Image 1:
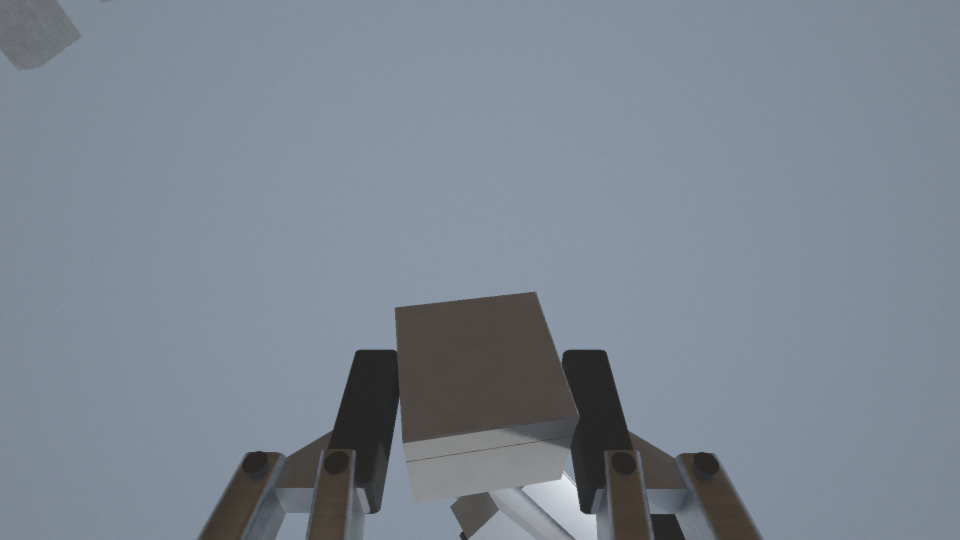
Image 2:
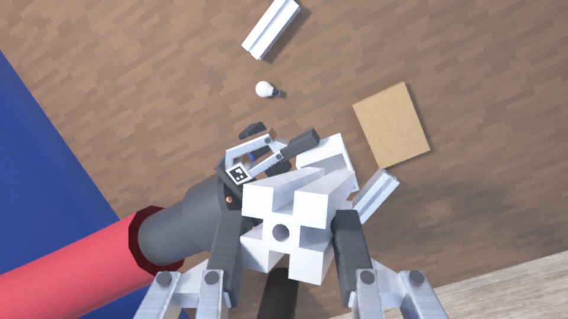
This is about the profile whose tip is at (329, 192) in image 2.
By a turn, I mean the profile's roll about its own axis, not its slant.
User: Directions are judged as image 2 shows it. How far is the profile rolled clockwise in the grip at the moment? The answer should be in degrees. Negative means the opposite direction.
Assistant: 5

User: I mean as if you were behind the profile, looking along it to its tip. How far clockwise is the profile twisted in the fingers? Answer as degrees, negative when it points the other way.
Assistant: 5

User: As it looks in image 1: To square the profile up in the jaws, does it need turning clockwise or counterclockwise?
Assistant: Clockwise

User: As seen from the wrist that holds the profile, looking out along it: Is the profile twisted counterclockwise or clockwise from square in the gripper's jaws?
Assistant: Clockwise
